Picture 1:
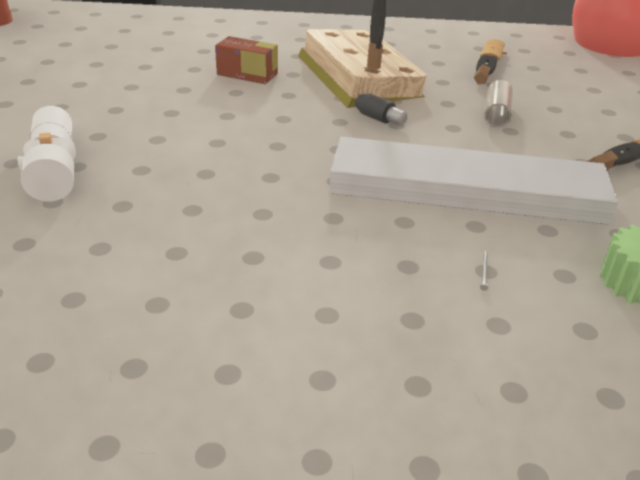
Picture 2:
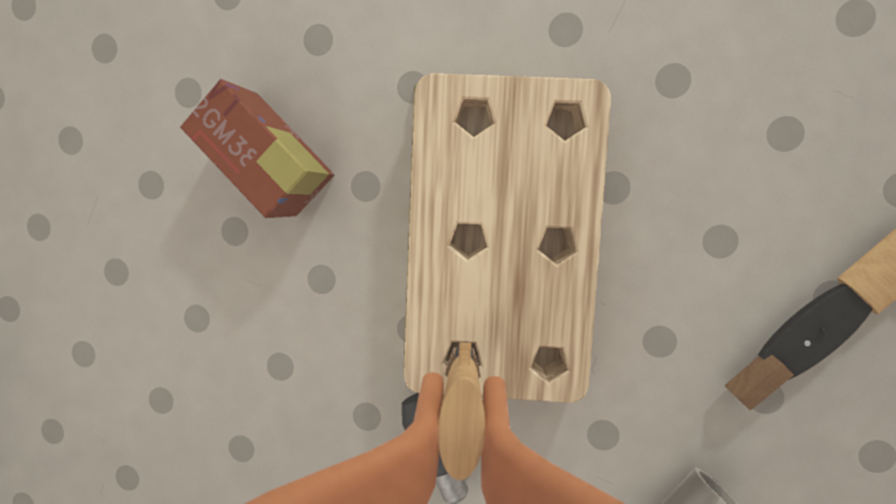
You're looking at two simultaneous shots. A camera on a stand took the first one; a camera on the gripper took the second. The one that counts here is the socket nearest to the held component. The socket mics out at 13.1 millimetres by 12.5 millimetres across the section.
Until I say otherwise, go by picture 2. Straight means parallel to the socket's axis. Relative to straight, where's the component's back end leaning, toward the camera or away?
It's leaning toward the camera.

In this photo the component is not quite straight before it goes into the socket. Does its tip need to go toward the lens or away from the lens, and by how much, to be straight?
Toward the lens, 10°
